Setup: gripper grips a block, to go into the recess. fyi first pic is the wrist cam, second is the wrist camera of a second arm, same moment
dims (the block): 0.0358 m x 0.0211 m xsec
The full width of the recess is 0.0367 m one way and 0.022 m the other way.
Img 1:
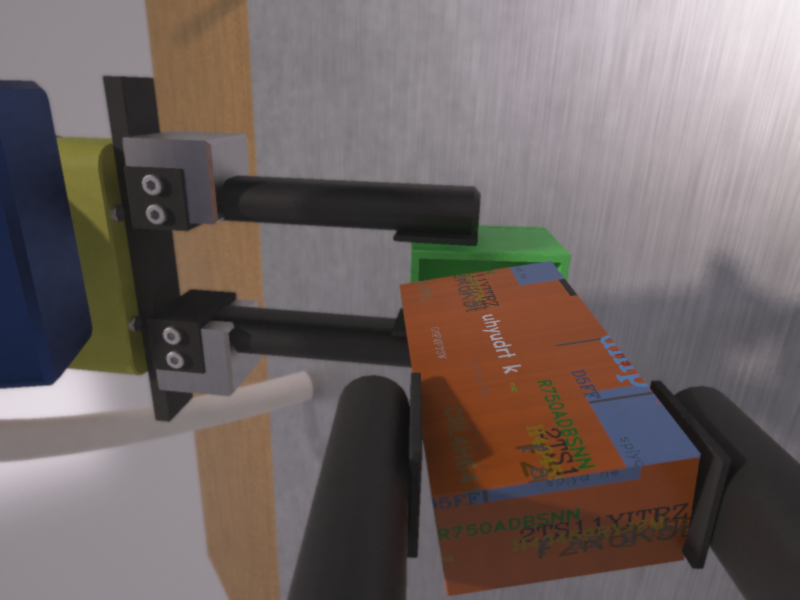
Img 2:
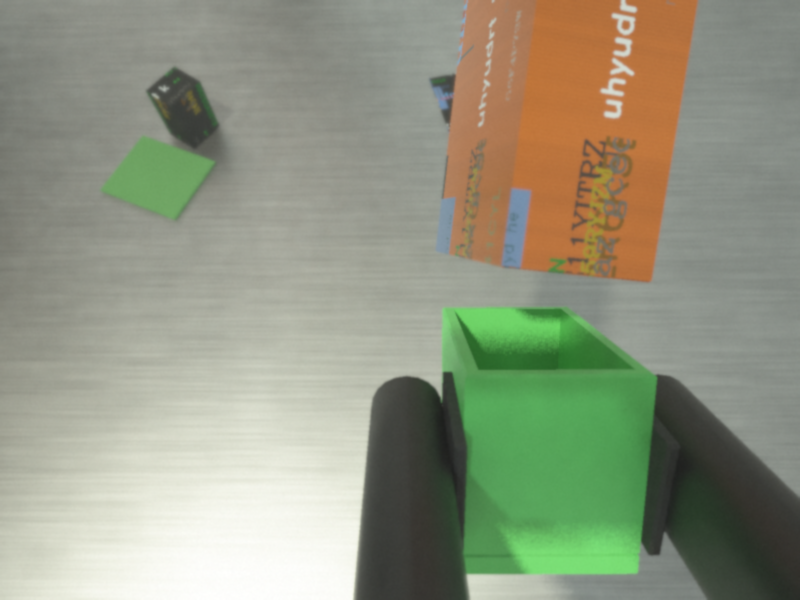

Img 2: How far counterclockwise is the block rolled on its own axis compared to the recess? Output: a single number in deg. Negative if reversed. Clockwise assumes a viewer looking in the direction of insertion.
9.6

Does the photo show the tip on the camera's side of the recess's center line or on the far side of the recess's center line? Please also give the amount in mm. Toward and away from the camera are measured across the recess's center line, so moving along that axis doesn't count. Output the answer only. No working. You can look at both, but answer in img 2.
Camera's side, 4.1 mm

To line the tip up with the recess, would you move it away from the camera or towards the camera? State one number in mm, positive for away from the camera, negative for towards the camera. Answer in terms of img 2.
4.1

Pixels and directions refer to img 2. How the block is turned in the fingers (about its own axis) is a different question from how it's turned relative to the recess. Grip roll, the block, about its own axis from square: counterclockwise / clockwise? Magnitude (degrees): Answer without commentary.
Counterclockwise, 9.2°

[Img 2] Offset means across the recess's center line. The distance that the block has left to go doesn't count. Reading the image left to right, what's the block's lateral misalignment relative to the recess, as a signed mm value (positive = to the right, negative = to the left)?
-1.0 mm

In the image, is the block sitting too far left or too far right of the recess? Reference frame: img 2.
Left

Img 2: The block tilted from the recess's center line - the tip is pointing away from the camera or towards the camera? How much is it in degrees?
Towards, 6.8°

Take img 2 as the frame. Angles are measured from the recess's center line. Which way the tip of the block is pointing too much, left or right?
It points too much to the left.

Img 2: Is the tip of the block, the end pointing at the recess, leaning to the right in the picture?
No
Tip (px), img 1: [478, 311]
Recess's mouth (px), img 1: [487, 300]
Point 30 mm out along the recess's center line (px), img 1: [504, 350]
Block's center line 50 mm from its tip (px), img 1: [537, 458]
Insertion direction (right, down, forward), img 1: [0.02, -0.35, 0.93]
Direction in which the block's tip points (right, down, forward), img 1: [-0.07, -0.46, 0.89]
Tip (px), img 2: [524, 264]
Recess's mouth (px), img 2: [527, 333]
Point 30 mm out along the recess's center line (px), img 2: [535, 154]
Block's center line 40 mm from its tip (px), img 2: [560, 3]
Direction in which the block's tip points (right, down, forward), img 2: [-0.11, 0.99, 0.12]
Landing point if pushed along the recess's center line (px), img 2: [521, 340]
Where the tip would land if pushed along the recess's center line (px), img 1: [473, 293]

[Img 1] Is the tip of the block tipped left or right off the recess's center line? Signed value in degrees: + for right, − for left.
-2.8

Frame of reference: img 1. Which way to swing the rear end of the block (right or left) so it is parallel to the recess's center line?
Left
